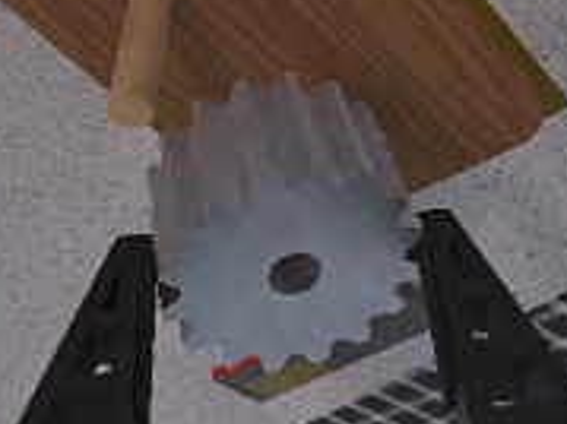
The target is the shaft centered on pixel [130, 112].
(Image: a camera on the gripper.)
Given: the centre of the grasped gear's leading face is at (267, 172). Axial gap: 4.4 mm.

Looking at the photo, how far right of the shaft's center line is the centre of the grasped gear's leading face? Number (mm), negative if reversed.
18.9
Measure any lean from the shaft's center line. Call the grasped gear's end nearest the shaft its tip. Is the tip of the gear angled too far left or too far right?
Too far left
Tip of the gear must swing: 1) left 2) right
2
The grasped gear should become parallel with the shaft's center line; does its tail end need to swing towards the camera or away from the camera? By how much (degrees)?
away, 11 degrees
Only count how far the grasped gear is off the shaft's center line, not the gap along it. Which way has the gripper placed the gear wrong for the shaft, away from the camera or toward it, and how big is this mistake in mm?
Away from the camera, 4.4 mm.
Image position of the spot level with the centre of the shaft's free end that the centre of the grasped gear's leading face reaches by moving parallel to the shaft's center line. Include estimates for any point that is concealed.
(268, 147)
